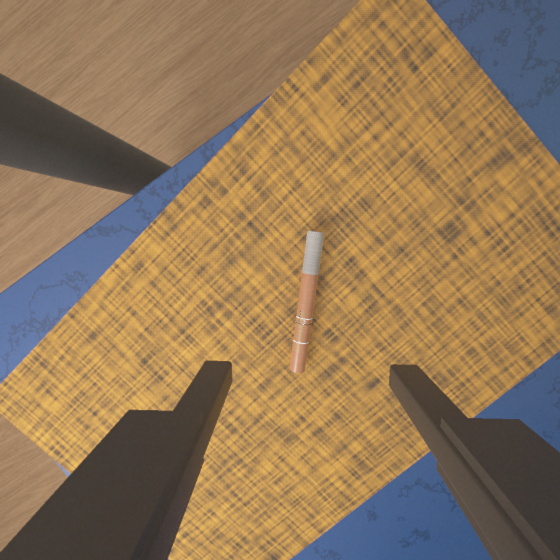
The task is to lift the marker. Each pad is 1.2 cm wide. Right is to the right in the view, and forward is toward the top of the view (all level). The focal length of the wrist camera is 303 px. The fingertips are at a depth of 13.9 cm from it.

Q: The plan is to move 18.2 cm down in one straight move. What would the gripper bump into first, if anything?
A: The table

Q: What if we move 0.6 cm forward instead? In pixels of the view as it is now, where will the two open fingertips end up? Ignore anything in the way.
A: [232, 358] and [388, 361]

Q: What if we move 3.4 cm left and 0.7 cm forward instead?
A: [159, 355] and [313, 358]

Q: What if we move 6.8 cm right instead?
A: [382, 373] and [542, 376]
